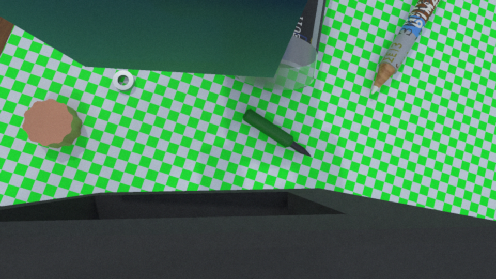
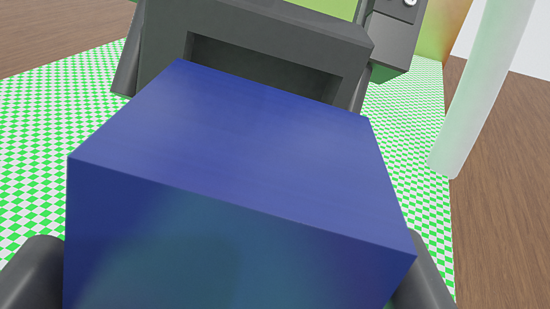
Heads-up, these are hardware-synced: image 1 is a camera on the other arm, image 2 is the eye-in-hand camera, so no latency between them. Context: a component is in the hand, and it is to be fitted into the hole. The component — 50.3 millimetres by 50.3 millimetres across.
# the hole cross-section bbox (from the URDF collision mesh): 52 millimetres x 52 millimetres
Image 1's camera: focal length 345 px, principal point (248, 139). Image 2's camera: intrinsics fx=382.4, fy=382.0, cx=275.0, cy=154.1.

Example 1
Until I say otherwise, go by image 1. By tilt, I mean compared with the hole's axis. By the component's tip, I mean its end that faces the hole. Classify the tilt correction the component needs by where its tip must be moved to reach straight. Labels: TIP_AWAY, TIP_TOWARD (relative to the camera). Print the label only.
TIP_TOWARD
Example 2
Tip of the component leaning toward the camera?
No
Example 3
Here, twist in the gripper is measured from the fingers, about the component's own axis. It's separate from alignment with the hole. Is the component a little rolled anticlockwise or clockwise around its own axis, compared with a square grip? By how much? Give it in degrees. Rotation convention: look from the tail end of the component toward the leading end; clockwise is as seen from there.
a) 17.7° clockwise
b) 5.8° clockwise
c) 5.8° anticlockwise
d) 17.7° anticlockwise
a
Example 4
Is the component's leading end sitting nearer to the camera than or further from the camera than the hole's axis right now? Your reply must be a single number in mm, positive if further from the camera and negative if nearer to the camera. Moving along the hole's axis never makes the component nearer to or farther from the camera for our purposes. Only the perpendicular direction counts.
-2.3
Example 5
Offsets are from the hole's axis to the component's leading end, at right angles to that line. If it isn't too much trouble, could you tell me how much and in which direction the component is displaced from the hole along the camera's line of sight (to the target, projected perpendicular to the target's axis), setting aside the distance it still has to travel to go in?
2.3 mm toward the camera
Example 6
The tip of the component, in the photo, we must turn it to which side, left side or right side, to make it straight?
right
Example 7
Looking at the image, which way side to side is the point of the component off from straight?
Left
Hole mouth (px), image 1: (173, 201)
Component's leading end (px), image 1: (158, 40)
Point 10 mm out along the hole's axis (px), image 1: (173, 150)
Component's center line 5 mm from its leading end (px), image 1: (160, 15)
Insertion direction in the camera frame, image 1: [0.02, 1.00, -0.10]
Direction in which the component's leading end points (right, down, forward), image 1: [-0.05, 1.00, -0.05]
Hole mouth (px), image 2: (247, 123)
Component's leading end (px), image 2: (249, 168)
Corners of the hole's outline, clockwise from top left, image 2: (187, 30), (343, 77), (294, 195), (164, 163)
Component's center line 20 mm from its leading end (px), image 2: (238, 212)
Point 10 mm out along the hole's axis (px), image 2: (245, 137)
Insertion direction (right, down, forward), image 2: [0.02, -0.54, 0.84]
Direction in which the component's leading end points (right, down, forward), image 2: [0.07, -0.48, 0.87]
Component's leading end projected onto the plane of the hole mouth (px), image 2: (256, 118)
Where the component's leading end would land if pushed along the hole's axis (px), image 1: (157, 202)
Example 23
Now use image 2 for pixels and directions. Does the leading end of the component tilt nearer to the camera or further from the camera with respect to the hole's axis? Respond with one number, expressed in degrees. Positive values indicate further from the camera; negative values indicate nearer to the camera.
3.1
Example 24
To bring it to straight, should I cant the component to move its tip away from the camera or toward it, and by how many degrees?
Tip toward the camera, 3.1°
